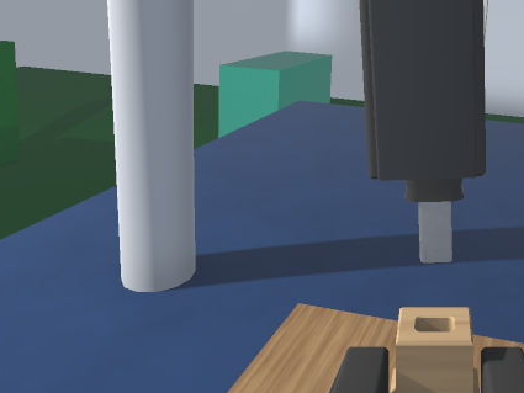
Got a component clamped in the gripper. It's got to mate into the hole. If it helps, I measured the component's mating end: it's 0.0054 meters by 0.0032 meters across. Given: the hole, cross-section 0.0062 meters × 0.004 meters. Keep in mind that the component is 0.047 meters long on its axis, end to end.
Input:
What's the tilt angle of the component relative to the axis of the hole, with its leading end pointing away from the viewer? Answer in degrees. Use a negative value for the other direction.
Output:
0

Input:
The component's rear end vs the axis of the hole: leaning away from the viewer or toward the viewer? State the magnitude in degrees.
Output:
0 degrees

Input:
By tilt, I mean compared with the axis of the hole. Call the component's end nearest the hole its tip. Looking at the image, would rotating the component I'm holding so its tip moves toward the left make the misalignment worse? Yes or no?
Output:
No

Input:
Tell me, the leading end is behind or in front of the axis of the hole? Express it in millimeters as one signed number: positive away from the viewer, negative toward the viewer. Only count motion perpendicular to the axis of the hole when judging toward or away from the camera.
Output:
+4

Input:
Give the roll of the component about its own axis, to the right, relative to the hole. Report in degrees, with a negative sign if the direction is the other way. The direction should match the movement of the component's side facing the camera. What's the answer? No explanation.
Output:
0
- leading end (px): [436, 258]
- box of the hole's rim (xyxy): [416, 316, 453, 330]
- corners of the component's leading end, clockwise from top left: [420, 254], [452, 253], [452, 262], [420, 263]
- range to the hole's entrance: 9.8 cm
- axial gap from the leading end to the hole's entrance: 9 mm
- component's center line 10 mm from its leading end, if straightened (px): [436, 202]
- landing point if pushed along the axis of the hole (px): [436, 308]
